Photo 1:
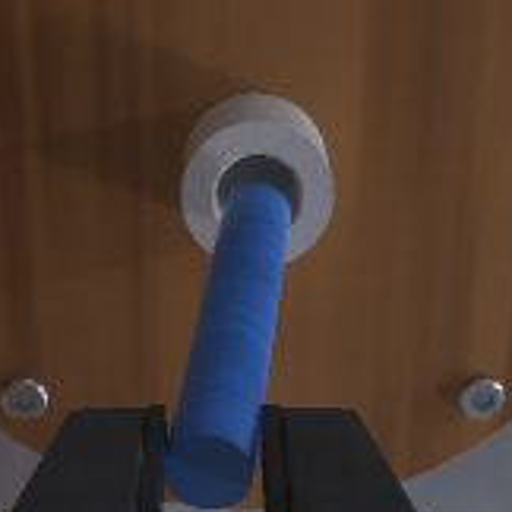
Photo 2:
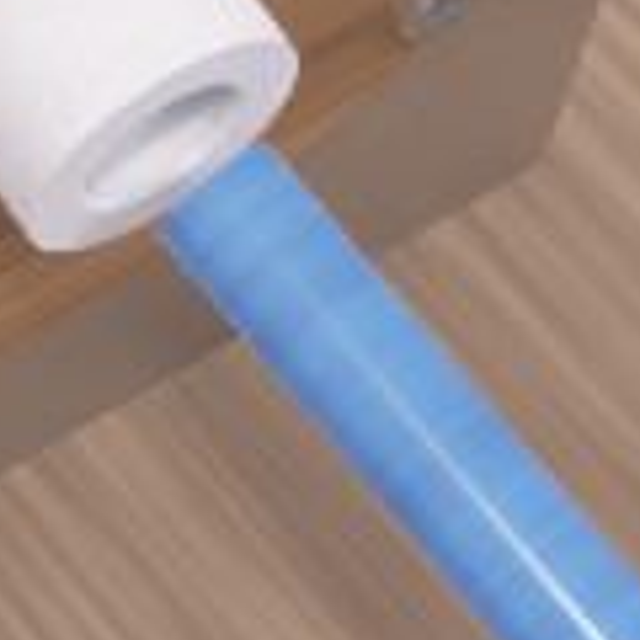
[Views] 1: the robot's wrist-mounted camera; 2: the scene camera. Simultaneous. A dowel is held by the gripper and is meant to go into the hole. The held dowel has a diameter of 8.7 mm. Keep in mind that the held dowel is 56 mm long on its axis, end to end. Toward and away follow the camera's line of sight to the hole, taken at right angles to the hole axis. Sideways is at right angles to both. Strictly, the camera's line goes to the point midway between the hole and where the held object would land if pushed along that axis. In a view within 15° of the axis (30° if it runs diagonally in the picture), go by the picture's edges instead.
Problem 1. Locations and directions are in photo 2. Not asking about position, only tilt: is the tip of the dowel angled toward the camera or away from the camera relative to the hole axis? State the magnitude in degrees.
Toward, 8°

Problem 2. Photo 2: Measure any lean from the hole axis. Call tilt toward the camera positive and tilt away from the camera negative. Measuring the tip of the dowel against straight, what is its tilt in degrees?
+8°

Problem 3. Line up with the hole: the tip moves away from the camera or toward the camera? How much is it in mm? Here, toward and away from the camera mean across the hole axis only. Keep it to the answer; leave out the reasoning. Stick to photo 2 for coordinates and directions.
Toward, 0.5 mm

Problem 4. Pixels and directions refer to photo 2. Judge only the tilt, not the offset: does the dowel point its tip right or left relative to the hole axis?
Left
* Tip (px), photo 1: [256, 214]
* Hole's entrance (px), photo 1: [257, 197]
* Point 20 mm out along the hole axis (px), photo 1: [262, 251]
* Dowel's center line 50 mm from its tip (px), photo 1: [214, 436]
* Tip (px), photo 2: [212, 189]
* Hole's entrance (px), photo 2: [163, 148]
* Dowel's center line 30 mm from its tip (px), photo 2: [530, 565]
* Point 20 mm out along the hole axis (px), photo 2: [347, 401]
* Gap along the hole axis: 3.9 mm
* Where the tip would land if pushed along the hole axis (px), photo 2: [177, 141]
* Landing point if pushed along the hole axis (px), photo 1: [255, 204]

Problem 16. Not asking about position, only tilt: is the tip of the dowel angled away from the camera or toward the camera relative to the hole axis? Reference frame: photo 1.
Toward

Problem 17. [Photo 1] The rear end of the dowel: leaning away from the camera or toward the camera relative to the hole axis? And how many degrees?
Away, 6°

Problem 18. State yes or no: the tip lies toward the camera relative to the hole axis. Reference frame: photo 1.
No
